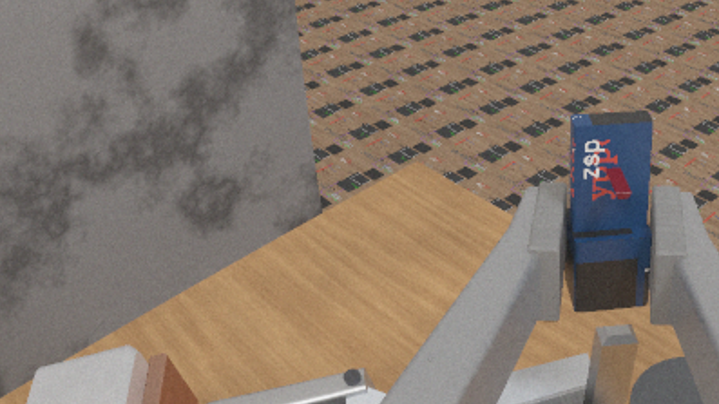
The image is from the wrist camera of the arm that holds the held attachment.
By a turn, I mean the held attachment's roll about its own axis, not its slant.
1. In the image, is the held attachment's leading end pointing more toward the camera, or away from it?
Away

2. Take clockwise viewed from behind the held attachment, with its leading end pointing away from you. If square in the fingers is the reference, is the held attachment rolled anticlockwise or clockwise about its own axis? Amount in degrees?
Anticlockwise, 12.7°

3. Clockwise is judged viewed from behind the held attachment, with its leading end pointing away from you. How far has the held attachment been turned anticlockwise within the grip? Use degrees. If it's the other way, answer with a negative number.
12.7
